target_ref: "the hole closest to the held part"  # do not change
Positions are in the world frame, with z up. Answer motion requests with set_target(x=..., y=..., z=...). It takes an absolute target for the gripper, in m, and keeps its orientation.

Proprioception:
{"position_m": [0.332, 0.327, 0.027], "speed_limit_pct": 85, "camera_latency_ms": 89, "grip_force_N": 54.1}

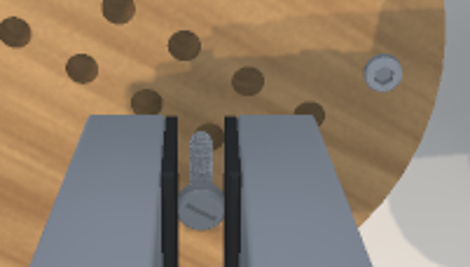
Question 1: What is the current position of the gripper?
[0.332, 0.327, 0.027]

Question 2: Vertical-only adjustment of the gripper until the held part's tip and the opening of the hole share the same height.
set_target(x=0.332, y=0.327, z=0.027)
